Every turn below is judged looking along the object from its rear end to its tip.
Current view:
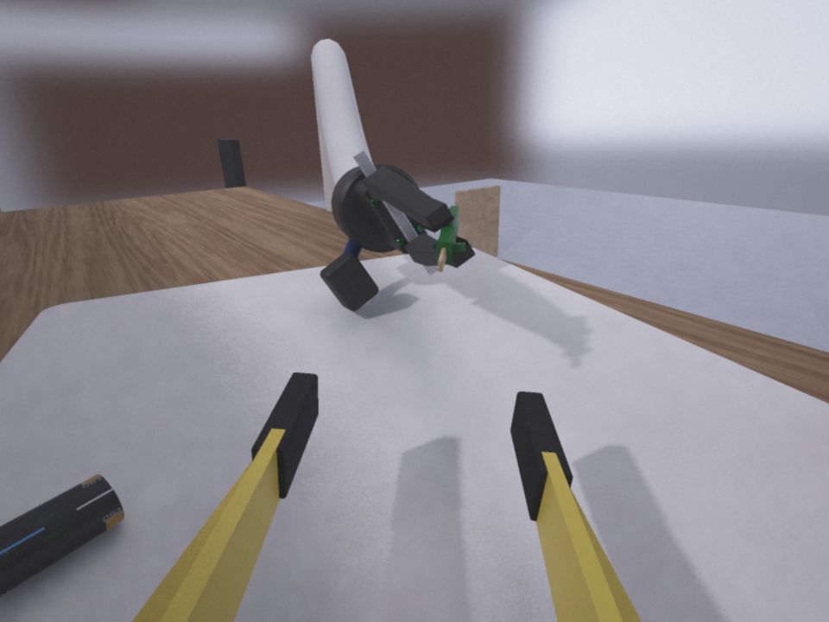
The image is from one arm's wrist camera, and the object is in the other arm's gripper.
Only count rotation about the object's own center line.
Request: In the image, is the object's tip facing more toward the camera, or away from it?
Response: toward

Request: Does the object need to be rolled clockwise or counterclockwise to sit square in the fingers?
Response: clockwise
